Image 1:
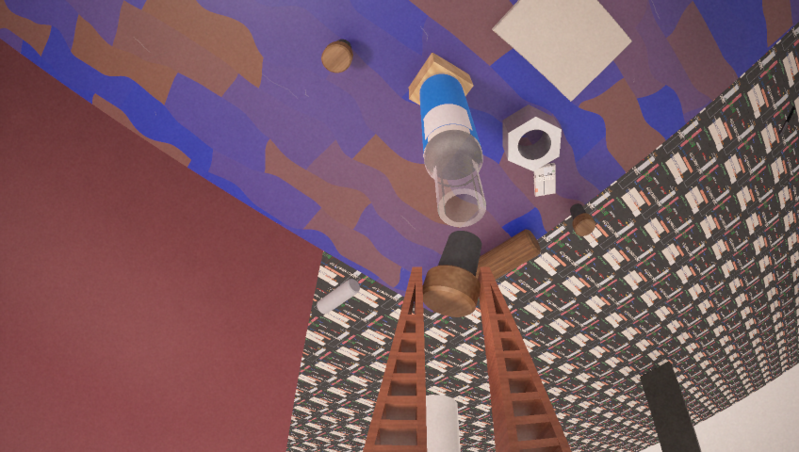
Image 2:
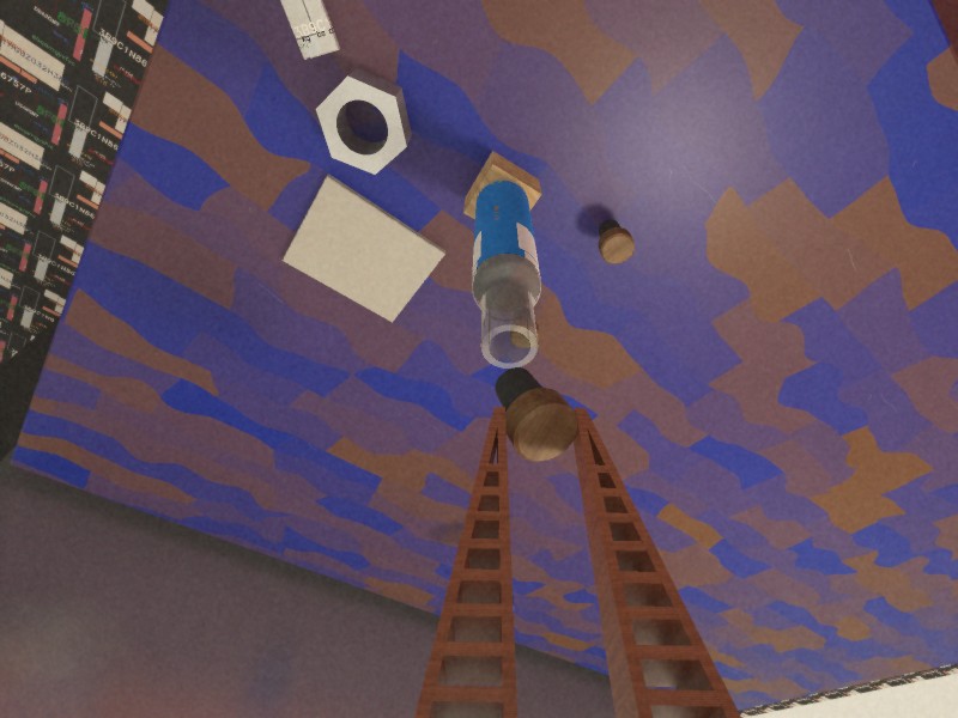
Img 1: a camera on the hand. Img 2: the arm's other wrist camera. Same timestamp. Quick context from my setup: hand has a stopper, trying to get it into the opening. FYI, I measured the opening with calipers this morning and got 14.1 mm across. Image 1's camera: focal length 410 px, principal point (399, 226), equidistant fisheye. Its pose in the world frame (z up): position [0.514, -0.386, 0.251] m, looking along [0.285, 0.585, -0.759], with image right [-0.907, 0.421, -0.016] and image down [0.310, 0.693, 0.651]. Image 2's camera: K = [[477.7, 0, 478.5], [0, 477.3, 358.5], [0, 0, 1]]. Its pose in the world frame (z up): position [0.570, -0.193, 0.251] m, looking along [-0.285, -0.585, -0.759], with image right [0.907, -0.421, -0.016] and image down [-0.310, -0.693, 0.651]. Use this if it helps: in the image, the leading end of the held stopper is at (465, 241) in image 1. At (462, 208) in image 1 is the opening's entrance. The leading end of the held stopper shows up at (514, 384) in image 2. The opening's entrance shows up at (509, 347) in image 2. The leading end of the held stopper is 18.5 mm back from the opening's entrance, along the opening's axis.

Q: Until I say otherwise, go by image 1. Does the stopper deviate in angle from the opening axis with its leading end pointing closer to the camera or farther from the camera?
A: Closer
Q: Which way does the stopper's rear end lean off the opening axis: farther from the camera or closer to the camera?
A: Farther
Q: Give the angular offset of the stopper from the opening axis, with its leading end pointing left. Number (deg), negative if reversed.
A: -19
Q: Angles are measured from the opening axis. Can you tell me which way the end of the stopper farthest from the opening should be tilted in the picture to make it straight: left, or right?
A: Right
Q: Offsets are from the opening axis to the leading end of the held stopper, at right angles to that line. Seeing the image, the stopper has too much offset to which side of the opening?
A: The left
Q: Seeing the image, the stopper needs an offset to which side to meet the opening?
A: The right
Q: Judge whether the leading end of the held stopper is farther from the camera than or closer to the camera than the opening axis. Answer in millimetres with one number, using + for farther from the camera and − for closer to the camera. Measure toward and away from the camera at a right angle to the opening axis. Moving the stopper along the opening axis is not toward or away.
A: 0.2
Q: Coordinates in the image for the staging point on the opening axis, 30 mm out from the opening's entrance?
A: (470, 264)
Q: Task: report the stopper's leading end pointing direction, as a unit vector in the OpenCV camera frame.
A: [0.31, -0.75, 0.58]
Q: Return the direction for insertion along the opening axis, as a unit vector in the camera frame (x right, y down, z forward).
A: [0.02, -0.65, 0.76]
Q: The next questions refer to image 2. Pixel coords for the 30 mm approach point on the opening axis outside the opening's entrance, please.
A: (512, 413)
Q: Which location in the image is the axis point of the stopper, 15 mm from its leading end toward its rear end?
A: (532, 412)
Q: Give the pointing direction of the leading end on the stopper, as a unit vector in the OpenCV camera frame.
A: [-0.28, -0.46, 0.84]
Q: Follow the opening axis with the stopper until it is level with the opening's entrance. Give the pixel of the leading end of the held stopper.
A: (511, 346)
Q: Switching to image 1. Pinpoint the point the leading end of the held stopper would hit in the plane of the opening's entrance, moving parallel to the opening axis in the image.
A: (460, 209)
